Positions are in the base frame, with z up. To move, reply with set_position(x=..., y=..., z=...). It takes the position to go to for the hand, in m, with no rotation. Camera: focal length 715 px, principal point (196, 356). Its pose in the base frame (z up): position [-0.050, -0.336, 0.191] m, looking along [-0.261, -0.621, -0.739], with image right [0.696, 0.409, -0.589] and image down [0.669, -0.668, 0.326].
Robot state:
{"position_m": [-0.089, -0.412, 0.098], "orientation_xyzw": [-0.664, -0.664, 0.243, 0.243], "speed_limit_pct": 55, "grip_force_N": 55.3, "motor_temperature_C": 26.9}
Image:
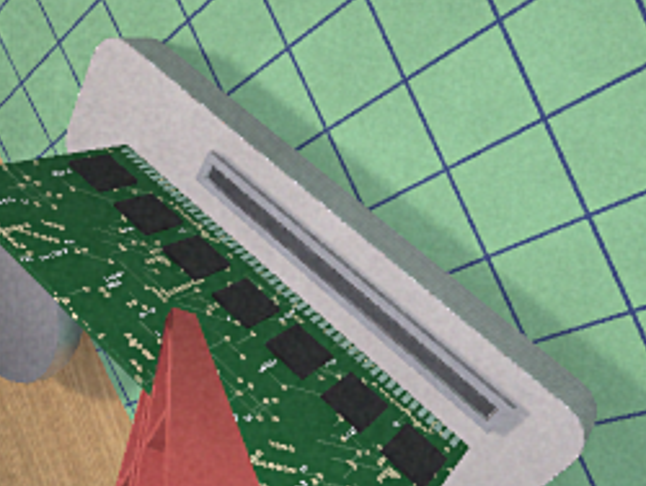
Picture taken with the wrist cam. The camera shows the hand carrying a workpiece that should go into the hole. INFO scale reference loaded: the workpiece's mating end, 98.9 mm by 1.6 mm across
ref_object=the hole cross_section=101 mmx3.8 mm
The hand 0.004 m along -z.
set_position(x=-0.089, y=-0.412, z=0.094)
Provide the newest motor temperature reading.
26.9 C
